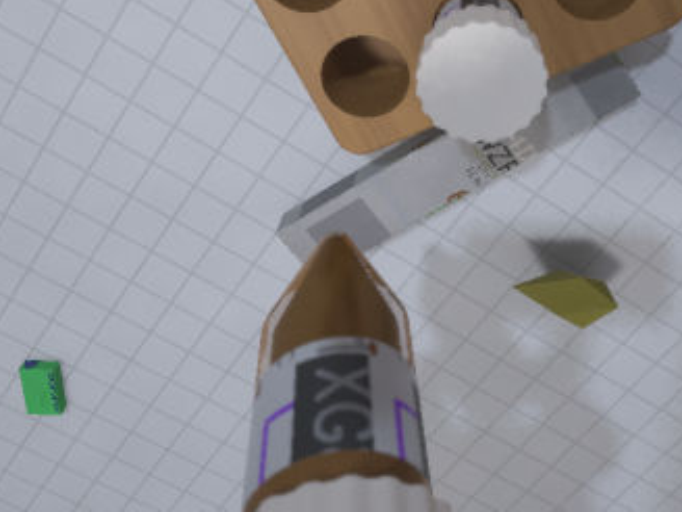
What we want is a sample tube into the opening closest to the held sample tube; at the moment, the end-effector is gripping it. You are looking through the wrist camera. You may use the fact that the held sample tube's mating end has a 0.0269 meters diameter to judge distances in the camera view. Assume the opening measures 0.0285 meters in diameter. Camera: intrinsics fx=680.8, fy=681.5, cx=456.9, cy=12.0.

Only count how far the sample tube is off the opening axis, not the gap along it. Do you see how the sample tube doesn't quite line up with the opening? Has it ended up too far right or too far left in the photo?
It's ended up too far right.
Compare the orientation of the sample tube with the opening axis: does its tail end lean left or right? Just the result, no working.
right
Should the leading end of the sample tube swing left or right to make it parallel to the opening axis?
right
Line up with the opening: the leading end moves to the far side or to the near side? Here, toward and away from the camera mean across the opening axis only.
near side
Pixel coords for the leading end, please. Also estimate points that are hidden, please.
(335, 243)
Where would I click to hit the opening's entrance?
(365, 77)
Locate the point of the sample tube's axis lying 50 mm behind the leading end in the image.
(338, 475)
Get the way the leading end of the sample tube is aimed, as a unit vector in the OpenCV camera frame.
[-0.17, -0.38, 0.91]
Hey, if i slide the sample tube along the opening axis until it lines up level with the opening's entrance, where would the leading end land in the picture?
(377, 92)
